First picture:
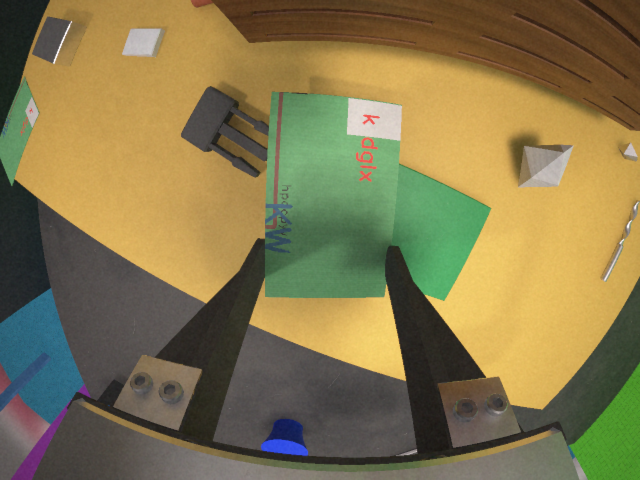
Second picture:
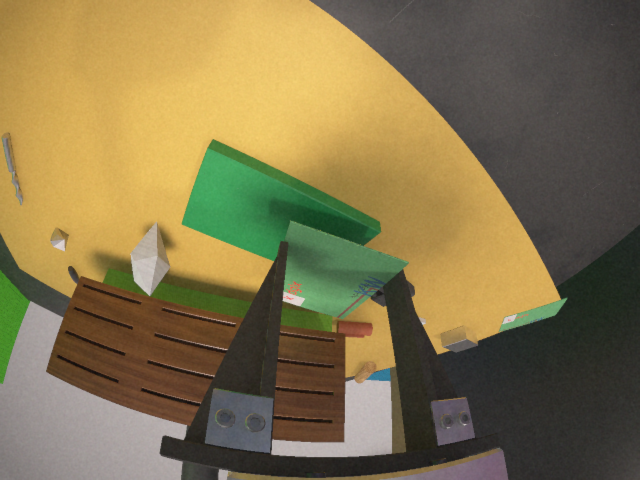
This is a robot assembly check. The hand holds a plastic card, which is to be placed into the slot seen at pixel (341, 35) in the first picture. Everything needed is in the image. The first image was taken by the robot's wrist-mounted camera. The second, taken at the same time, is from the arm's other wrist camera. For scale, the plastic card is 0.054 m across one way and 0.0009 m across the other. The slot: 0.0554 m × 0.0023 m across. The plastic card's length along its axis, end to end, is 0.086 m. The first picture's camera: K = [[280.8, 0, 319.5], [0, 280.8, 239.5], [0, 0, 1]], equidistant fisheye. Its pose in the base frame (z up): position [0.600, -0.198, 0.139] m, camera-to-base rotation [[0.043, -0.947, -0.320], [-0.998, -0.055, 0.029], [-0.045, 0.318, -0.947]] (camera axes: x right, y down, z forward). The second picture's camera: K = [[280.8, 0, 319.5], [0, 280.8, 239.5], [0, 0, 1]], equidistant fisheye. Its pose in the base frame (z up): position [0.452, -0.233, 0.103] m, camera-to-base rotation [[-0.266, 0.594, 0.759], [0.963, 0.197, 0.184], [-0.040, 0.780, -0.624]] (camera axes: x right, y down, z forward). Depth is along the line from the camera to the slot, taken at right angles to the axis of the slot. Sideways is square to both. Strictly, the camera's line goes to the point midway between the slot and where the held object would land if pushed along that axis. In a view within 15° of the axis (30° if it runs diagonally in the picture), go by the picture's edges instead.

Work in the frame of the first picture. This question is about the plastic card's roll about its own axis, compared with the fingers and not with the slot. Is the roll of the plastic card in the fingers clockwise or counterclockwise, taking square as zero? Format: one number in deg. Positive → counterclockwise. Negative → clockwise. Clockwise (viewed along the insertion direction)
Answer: -9

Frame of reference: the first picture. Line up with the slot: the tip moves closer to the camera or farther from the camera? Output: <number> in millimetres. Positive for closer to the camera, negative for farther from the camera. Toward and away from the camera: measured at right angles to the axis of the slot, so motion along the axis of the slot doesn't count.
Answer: 13.4

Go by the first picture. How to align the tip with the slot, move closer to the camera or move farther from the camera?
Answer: Closer

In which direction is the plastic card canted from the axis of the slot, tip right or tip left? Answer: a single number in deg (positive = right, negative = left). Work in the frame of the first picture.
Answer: 0

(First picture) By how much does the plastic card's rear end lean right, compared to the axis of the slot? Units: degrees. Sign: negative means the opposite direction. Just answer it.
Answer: 0

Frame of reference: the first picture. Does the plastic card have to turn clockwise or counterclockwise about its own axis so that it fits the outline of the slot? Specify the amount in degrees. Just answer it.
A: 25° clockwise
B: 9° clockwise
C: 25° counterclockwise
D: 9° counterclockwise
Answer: D

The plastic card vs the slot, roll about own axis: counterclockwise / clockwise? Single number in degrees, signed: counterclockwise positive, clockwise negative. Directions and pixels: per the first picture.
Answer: -9

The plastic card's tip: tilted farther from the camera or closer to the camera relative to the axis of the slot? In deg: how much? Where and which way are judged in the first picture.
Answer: 5° farther

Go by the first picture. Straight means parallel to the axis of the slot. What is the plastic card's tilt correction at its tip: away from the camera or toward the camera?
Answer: The tip needs 5° toward the camera.
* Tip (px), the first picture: [339, 96]
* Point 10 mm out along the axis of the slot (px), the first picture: [340, 59]
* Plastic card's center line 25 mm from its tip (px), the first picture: [335, 155]
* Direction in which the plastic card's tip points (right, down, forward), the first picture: [0.06, -0.97, -0.23]
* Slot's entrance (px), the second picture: [298, 336]
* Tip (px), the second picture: [305, 307]
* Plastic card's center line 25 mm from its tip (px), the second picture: [315, 294]
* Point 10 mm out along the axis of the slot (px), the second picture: [300, 331]
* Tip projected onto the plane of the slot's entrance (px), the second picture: [299, 319]
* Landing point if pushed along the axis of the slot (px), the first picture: [341, 47]
